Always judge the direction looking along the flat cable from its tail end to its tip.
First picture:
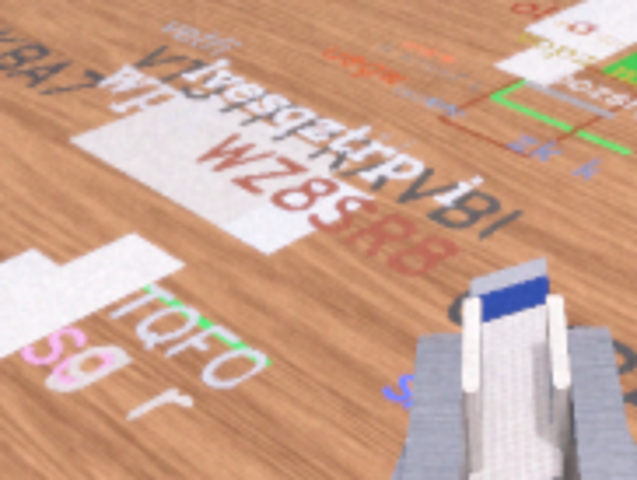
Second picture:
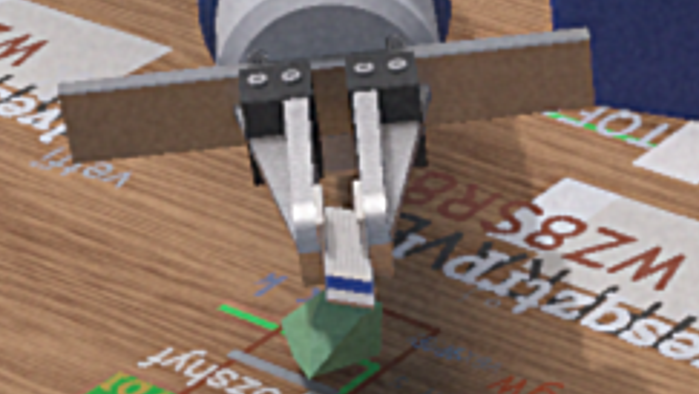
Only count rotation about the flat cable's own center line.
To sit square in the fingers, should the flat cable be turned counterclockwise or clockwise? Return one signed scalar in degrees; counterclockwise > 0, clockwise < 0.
-18.3
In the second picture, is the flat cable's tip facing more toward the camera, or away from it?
Toward
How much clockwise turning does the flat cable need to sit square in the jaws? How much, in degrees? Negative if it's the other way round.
18.3
